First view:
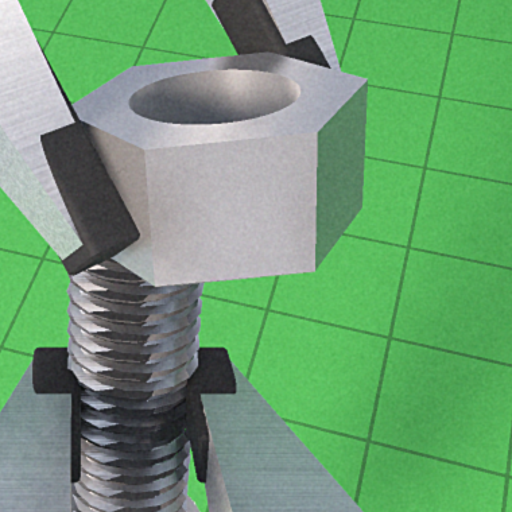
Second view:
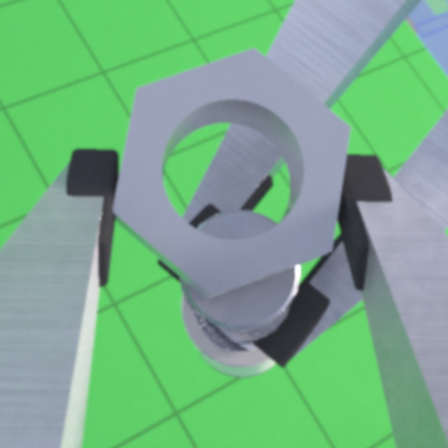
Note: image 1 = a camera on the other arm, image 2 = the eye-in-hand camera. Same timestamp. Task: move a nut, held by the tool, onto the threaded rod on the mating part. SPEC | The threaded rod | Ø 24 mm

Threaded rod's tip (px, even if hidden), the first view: (137, 209)
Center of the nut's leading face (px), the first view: (218, 223)
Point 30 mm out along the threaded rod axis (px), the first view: (144, 26)
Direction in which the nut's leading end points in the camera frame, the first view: [0.11, 0.85, 0.51]
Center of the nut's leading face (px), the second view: (226, 185)
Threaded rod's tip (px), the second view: (239, 268)
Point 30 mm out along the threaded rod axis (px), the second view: (239, 241)
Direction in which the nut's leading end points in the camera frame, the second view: [-0.05, 0.18, 0.98]
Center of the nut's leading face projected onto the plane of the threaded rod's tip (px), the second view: (226, 188)
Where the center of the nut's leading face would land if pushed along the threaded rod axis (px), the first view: (217, 237)

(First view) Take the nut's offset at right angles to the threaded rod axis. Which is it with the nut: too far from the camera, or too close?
Too close to the camera, 9.2 mm.

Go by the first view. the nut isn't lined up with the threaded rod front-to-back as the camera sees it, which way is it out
forward, toward the camera

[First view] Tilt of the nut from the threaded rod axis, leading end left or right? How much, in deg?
Right, 6 degrees

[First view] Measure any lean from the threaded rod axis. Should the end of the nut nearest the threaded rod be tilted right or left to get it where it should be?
left

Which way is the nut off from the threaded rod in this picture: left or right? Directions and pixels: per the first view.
right

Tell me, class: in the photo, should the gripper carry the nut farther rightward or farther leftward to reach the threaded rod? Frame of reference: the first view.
It should carry it farther leftward.
